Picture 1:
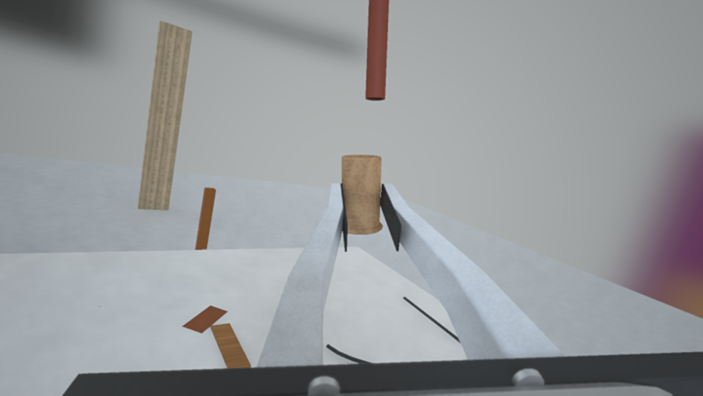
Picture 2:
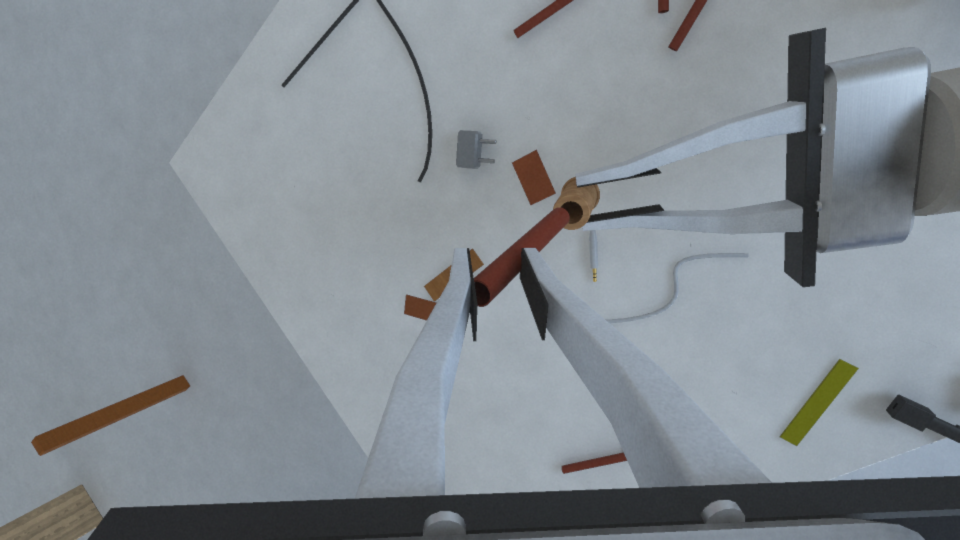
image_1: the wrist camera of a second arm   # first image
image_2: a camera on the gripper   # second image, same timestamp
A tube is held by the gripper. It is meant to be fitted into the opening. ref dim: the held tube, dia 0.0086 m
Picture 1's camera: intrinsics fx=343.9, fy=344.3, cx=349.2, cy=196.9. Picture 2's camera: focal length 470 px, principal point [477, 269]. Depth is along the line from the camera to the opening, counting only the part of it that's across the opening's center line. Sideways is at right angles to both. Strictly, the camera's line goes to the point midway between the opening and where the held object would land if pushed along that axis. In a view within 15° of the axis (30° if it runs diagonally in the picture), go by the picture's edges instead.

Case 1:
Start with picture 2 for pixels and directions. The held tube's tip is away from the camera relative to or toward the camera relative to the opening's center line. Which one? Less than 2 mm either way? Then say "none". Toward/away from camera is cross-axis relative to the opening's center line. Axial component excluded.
toward

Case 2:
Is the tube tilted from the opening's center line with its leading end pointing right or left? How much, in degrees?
7° right

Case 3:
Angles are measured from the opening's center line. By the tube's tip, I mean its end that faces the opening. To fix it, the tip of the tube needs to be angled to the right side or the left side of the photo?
It needs to be angled to the left side.
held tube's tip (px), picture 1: [375, 98]
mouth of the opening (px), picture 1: [361, 156]
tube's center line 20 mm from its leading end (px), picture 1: [377, 50]
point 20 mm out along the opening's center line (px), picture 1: [362, 110]
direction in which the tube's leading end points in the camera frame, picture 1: [-0.03, 0.99, 0.10]
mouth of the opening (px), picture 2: [570, 212]
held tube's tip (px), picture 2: [559, 217]
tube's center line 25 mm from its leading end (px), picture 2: [540, 235]
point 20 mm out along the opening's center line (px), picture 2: [563, 225]
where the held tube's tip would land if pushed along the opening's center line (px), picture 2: [568, 201]
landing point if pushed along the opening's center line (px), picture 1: [373, 156]

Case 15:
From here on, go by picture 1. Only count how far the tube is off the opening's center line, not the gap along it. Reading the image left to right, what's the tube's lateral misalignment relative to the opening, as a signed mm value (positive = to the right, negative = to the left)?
+5.5 mm
